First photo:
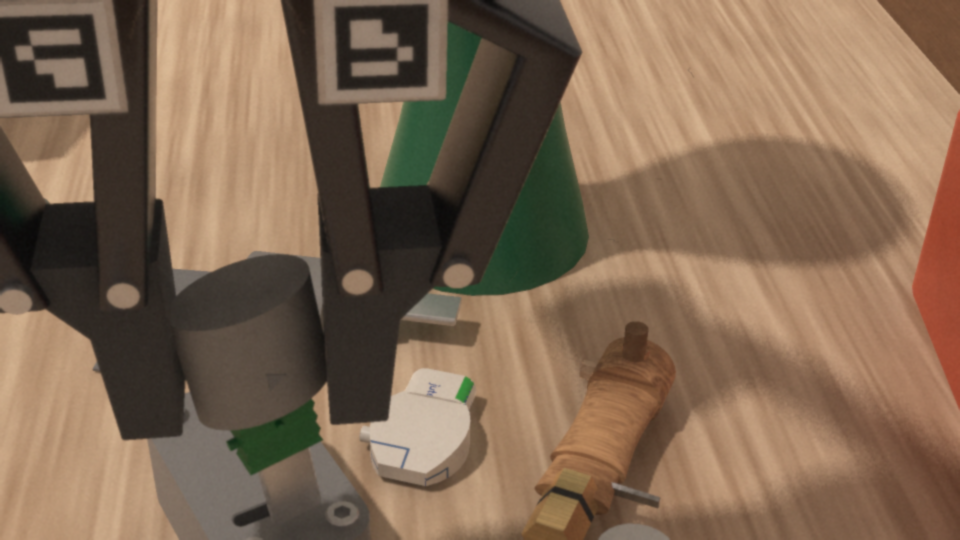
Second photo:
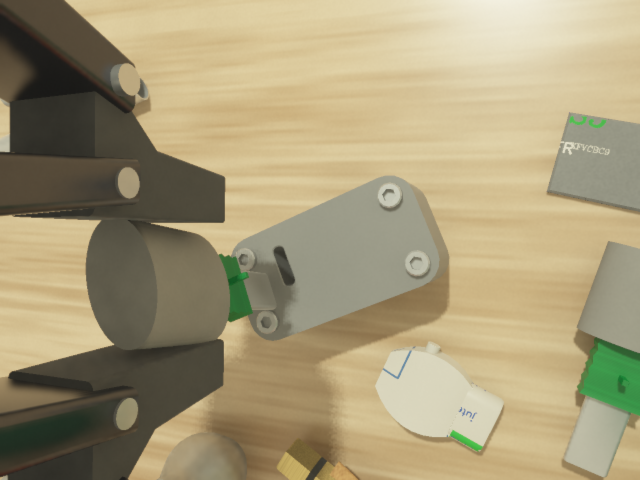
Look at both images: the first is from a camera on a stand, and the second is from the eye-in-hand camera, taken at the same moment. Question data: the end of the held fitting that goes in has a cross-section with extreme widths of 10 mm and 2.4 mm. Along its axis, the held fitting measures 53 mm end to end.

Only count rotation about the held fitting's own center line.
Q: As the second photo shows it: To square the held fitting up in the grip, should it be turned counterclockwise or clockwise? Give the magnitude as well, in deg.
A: clockwise, 24°

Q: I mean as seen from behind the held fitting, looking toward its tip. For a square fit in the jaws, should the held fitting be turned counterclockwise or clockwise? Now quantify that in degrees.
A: clockwise, 24°

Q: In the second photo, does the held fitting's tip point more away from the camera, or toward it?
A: away

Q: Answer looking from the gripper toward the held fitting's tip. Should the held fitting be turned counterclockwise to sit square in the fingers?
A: no
